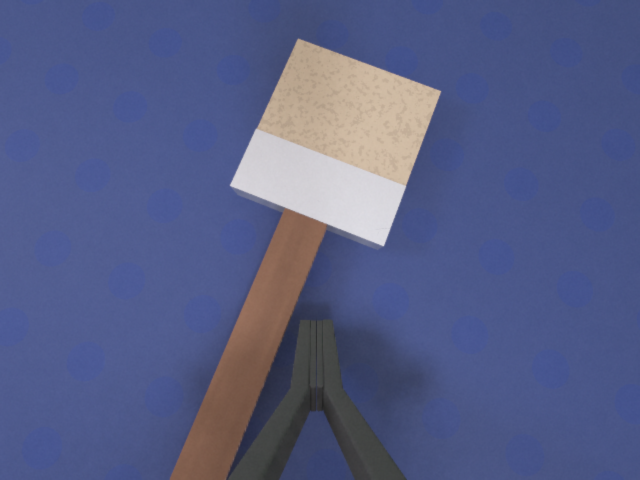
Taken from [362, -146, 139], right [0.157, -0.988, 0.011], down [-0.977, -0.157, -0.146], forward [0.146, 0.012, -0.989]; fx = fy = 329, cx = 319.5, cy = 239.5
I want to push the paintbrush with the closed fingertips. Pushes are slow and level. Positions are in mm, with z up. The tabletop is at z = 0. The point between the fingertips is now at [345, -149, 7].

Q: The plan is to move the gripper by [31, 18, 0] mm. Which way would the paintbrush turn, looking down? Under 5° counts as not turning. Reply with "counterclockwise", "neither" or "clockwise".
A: clockwise

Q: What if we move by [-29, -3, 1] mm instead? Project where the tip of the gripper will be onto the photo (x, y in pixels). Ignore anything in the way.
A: [312, 412]

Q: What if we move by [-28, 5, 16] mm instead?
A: [287, 422]
